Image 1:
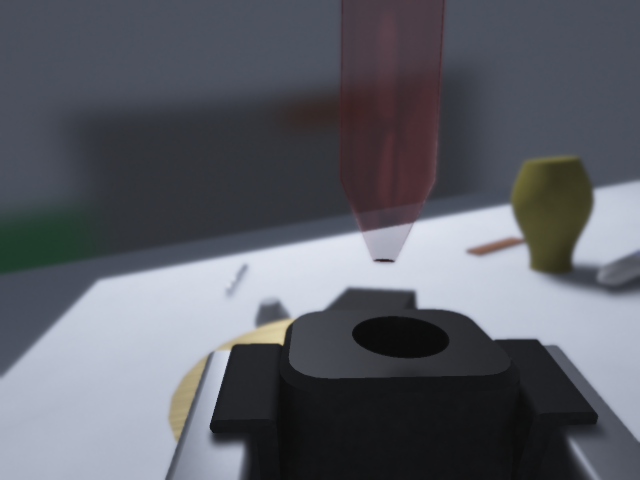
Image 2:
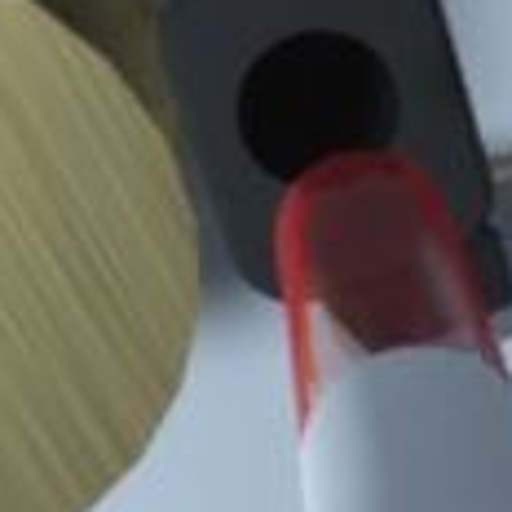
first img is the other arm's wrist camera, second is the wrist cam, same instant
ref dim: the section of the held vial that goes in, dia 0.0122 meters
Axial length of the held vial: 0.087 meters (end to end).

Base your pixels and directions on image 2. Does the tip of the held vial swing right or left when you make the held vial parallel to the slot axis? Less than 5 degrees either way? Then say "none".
none
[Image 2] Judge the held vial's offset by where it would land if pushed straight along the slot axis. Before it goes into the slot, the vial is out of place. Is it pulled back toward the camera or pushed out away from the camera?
Pushed out
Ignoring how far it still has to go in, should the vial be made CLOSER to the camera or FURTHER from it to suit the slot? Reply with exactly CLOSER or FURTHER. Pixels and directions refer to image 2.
CLOSER
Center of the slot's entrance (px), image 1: (399, 334)
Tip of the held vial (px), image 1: (384, 261)
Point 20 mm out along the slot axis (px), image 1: (404, 193)
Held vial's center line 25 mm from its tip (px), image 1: (390, 62)
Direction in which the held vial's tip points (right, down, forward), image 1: [0.00, 0.98, 0.19]
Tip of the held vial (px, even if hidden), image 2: (349, 182)
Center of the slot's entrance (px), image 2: (318, 110)
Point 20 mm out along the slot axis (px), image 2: (338, 195)
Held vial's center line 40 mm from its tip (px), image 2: (410, 427)
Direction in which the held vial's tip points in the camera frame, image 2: [-0.05, -0.32, 0.95]
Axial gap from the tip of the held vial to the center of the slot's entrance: 11.0 mm
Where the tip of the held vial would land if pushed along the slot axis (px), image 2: (338, 137)
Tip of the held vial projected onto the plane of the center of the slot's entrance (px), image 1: (382, 337)
